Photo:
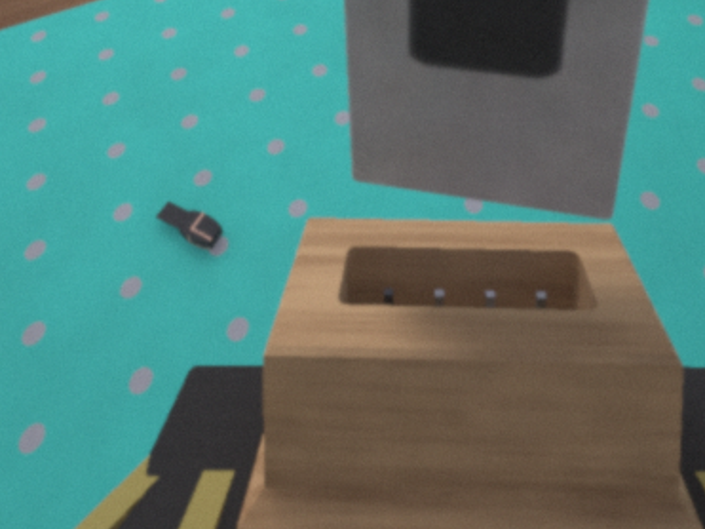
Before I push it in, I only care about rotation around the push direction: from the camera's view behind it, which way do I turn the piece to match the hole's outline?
Counterclockwise
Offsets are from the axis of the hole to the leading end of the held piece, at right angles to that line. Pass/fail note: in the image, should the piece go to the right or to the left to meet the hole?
To the left
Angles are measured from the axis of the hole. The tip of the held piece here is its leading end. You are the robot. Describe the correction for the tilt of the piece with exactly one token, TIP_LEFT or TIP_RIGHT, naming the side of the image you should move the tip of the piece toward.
TIP_RIGHT
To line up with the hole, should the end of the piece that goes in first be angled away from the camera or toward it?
toward
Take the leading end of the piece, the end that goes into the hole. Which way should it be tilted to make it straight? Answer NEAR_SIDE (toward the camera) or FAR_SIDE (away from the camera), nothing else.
NEAR_SIDE
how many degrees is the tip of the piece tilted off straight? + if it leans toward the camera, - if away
-18°
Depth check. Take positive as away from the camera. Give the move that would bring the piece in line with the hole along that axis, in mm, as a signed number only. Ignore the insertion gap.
+0.7
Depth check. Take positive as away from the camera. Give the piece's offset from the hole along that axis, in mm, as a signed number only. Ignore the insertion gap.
-0.7
